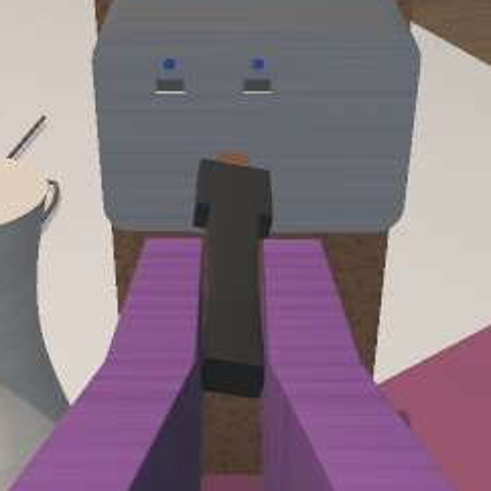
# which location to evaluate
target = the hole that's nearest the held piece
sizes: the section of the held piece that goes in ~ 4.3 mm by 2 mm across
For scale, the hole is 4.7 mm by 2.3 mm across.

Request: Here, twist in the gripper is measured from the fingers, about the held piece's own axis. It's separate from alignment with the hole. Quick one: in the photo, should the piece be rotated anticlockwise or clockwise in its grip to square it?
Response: It should be rotated anticlockwise in its grip.
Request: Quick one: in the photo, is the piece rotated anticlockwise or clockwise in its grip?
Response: It's rotated clockwise in its grip.
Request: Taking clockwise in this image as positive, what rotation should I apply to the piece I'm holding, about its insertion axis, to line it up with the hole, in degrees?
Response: -11.4°
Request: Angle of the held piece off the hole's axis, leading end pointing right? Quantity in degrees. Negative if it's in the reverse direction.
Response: 0.0
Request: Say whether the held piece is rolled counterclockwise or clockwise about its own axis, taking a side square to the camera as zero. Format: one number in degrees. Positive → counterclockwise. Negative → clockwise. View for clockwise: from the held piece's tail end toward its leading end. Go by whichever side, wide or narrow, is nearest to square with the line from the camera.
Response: -11.4
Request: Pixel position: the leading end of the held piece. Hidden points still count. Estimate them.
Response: (233, 158)
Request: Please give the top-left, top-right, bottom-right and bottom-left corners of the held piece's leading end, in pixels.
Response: (221, 150), (247, 155), (244, 165), (219, 160)
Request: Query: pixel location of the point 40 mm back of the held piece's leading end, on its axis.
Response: (232, 320)
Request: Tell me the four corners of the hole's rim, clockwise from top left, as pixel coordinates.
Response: (244, 80), (271, 80), (270, 92), (244, 92)
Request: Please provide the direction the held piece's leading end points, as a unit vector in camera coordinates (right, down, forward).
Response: [0.02, -0.52, 0.86]
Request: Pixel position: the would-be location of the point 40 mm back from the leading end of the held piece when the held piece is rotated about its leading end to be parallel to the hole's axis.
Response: (232, 320)
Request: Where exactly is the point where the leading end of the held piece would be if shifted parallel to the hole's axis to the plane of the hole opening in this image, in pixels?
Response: (233, 86)
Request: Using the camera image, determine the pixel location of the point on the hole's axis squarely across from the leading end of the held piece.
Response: (261, 157)
